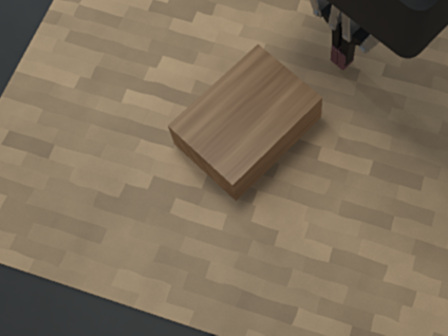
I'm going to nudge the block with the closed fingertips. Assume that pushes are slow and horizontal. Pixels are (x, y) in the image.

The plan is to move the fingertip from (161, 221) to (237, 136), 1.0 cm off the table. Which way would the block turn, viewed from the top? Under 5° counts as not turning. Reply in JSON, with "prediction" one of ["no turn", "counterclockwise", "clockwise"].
{"prediction": "no turn"}
